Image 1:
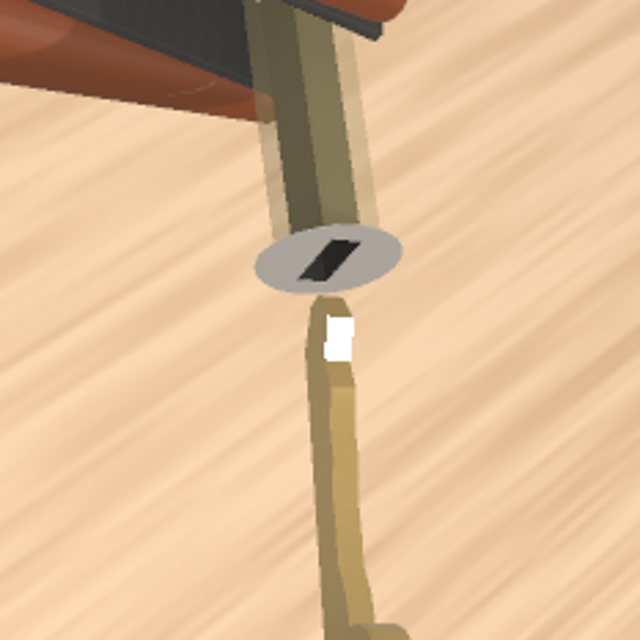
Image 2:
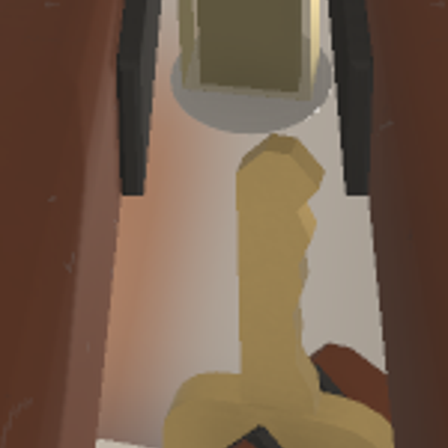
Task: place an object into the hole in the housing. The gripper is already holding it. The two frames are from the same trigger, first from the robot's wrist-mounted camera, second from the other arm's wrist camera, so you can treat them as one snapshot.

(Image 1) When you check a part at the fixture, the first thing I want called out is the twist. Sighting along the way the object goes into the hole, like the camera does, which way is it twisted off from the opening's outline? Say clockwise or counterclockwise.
counterclockwise

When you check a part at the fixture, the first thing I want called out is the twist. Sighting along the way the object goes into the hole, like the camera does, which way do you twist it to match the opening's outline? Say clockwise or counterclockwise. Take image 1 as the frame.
clockwise

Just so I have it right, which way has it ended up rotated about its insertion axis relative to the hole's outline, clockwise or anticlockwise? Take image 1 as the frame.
Anticlockwise

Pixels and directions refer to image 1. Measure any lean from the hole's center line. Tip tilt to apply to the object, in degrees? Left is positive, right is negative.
+3.5°

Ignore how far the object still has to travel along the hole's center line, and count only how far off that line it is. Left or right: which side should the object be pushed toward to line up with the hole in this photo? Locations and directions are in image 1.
right

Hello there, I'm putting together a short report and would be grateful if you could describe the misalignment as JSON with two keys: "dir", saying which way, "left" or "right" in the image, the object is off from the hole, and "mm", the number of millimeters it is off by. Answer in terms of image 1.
{"dir": "left", "mm": 0.6}

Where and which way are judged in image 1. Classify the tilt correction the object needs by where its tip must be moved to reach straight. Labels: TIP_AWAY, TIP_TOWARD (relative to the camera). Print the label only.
TIP_TOWARD

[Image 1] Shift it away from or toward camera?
Away

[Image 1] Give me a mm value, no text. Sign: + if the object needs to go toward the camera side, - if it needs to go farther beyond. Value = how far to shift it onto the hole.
-3.3
